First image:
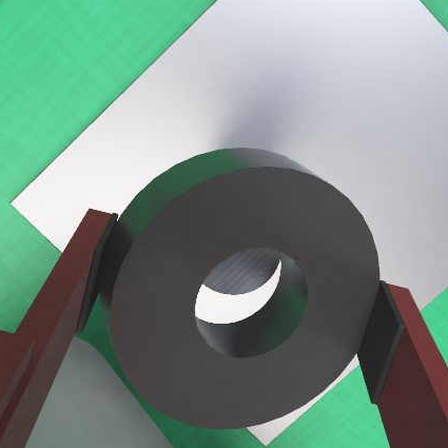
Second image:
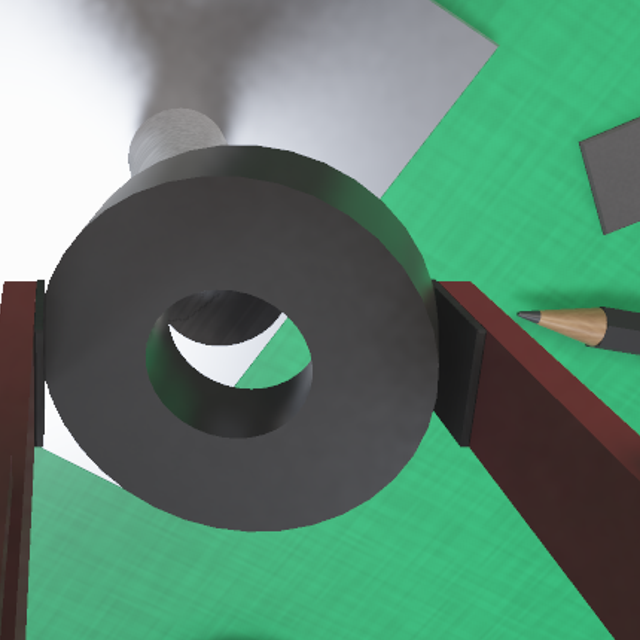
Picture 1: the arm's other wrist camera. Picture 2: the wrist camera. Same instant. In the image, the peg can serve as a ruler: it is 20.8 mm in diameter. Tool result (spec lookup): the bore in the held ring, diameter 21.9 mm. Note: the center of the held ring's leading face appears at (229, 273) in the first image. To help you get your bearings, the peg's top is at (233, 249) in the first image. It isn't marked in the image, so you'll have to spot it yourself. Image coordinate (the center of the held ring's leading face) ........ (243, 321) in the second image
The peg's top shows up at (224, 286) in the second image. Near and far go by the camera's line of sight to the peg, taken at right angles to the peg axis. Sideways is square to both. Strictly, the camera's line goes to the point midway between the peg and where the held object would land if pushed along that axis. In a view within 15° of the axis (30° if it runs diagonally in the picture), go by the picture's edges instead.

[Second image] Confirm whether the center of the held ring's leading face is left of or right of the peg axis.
right
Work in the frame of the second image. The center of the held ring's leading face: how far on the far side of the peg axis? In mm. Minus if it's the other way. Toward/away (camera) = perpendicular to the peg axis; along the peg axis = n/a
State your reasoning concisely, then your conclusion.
The second image: leading end at (243, 321), peg at (224, 286)
The first image: leading end at (229, 273), peg at (233, 249)
Let g be the gap along the axis, d the offset away from the second image's camera, and s the offset to the right in the second image
s ≈ 0.9 mm
In the second image it looks 5.5 mm out along the axis: 0.45 g + 0.89 d - 0.01 s = 5.5
In the first image it looks 4.7 mm out along the axis: 0.3 g - 0.95 d + 0.09 s = 4.7
Solving: g = 13.5 mm, d = -0.6 mm
Answer: -0.6
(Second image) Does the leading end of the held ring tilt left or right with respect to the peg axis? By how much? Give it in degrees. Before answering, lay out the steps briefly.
Leading end at (243, 321)
10 mm back along its center line: (231, 353)
If it were straight, that would be at (256, 355)
The difference has a component of 22.1 px left
At about 7.56 px/mm, that's 22.1 / 7.56 = 2.9 mm
Its tail end leans asin(2.9 / 10) = 17° that way, so its leading end points right
Answer: right, 17°
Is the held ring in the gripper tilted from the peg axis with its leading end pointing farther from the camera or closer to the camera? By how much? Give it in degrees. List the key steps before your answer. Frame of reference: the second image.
Leading end at (243, 321)
10 mm back along its center line: (231, 353)
If it were straight, that would be at (256, 355)
The difference has a component of 7.9 px closer to the camera
At about 6.5 px/mm, that's 7.9 / 6.5 = 1.2 mm
Its tail end leans asin(1.2 / 10) = 7° that way, so its leading end points farther from the camera
Answer: farther, 7°
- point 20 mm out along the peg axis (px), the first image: (234, 281)
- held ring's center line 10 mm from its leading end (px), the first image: (246, 294)
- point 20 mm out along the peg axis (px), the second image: (246, 348)
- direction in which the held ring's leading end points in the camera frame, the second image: [0.31, -0.40, 0.86]
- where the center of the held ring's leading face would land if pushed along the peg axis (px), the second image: (228, 281)
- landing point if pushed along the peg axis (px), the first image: (229, 252)
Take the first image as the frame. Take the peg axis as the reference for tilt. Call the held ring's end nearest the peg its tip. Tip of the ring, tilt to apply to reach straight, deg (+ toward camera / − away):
-5°
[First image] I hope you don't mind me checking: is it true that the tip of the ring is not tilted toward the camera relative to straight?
No
